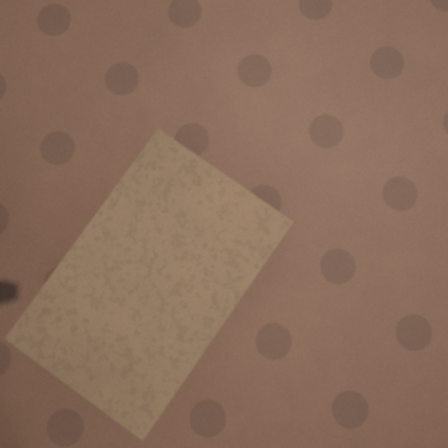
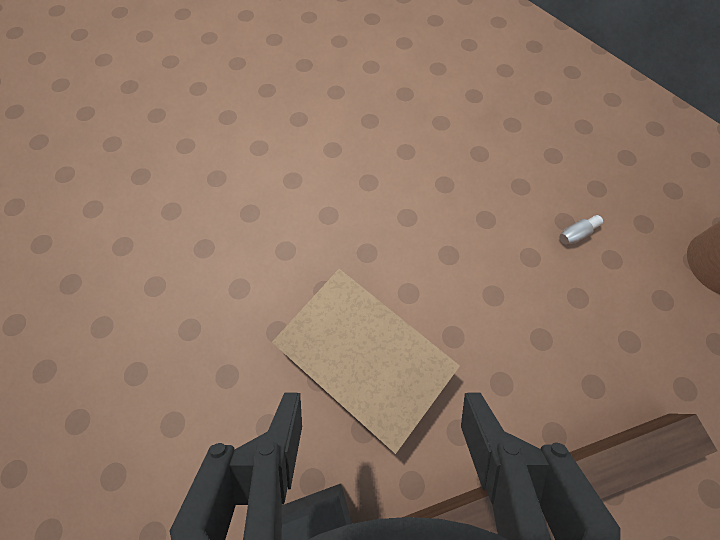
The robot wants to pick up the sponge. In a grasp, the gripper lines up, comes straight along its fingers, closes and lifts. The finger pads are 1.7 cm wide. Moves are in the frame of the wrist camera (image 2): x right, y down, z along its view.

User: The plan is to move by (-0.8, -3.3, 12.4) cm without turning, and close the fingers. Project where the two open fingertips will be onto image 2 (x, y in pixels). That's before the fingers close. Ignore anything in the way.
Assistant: (316, 301) and (405, 301)

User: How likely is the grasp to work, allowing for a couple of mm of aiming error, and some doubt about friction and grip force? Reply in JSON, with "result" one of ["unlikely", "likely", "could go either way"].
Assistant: {"result": "unlikely"}

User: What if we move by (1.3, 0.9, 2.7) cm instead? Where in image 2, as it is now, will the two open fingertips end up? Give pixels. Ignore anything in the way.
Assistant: (339, 408) and (475, 408)

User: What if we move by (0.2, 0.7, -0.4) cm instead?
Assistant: (305, 431) and (470, 431)

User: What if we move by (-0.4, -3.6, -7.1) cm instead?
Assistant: (230, 362) and (537, 362)

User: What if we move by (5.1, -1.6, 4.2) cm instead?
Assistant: (414, 347) and (540, 347)

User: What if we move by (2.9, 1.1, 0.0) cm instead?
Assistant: (373, 437) and (534, 437)

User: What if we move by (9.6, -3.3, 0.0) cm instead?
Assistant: (542, 327) and (703, 327)

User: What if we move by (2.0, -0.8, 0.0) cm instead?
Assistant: (352, 390) and (513, 390)
